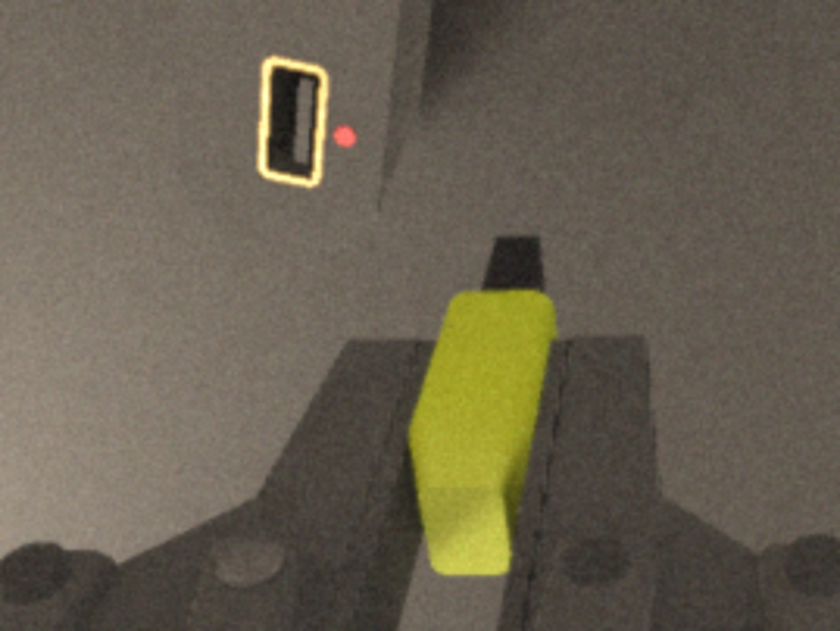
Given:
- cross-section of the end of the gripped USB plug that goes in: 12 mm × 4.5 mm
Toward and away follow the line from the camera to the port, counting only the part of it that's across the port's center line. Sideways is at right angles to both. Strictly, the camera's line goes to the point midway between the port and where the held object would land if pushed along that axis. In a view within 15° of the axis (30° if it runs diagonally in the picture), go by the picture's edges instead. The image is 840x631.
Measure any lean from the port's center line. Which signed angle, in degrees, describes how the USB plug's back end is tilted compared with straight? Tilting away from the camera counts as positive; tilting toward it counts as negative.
-2°
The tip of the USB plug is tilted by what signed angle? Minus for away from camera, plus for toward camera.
-2°
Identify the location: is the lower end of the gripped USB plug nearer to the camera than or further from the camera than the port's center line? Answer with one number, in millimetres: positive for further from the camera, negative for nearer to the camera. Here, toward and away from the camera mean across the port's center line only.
3.1
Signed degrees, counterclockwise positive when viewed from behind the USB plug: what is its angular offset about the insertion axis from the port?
+15
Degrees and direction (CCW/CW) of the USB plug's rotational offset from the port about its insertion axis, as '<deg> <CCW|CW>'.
15 CCW
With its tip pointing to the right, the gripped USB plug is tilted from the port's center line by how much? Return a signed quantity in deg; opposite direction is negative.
1
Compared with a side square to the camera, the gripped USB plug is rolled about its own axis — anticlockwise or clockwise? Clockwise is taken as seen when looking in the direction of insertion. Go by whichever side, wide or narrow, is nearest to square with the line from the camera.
anticlockwise
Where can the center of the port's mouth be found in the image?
(292, 123)
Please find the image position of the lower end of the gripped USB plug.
(523, 285)
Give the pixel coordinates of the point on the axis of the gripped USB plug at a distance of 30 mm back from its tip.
(480, 472)
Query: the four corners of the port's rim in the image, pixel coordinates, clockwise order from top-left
(269, 61), (322, 73), (313, 181), (264, 171)
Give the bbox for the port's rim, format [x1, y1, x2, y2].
[264, 61, 322, 181]
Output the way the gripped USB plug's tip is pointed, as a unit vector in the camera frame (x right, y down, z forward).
[0.00, -0.55, 0.83]
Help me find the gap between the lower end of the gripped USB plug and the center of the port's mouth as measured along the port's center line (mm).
8.6 mm
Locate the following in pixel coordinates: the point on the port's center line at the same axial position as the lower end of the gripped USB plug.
(269, 163)
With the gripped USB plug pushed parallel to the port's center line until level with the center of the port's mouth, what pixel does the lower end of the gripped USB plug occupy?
(532, 242)
